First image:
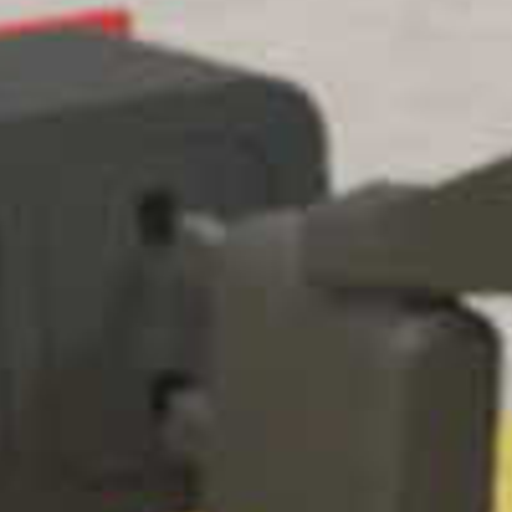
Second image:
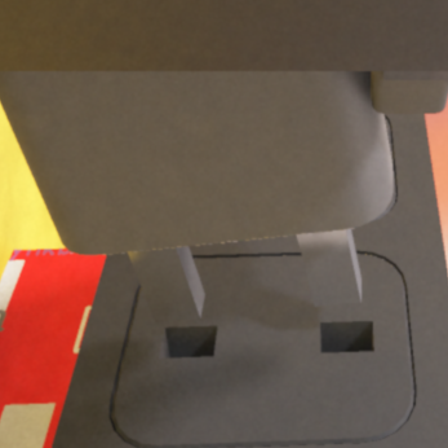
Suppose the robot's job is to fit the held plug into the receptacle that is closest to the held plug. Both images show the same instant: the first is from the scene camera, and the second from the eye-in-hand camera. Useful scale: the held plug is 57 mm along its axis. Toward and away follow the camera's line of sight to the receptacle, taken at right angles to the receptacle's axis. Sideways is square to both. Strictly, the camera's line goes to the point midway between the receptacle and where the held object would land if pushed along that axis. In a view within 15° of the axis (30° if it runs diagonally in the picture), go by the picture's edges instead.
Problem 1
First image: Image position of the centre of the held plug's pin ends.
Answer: [184, 329]
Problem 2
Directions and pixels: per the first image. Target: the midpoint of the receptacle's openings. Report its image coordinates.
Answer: [164, 312]
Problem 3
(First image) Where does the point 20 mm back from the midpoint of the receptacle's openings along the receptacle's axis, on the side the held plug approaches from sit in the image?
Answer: [249, 343]
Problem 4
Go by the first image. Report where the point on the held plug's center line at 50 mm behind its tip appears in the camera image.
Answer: [408, 477]
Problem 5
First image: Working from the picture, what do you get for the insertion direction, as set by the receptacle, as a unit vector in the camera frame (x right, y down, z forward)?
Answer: [-0.35, -0.08, 0.93]
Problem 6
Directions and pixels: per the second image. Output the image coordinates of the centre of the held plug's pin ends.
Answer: [259, 303]
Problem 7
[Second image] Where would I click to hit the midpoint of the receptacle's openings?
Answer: [268, 339]
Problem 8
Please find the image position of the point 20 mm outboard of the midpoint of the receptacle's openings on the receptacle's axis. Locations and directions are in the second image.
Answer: [258, 234]
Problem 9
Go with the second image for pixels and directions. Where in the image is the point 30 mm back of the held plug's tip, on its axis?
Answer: [208, 131]
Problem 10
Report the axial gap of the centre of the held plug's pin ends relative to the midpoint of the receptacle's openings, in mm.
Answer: 6.3 mm
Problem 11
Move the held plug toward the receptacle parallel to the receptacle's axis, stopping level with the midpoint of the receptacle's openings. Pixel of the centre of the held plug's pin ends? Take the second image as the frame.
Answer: [262, 333]
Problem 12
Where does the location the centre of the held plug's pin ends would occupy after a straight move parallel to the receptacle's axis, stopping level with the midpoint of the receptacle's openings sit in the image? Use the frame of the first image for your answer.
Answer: [158, 320]
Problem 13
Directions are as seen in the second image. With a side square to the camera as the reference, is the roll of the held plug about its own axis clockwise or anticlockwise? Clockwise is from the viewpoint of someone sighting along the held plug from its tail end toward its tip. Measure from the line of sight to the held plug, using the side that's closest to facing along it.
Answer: Clockwise
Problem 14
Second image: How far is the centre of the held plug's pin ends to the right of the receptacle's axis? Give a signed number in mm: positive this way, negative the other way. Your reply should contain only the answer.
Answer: -0.7
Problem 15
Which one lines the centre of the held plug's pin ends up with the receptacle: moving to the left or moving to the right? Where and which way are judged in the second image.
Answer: Right
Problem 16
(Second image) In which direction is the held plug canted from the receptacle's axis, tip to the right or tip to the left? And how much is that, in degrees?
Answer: Right, 8 deg
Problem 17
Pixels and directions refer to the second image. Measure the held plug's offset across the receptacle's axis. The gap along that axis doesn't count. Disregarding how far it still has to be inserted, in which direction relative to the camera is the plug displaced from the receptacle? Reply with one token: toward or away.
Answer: away
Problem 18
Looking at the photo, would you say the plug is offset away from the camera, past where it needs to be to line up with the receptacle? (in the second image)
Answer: Yes
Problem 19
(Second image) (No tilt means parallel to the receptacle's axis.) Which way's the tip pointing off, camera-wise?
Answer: Toward the camera.
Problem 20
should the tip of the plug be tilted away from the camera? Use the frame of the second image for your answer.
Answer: yes
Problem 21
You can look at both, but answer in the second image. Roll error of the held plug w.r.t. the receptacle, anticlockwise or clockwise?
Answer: Clockwise
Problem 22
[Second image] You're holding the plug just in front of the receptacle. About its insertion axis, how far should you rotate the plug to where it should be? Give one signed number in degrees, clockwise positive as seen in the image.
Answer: -2°
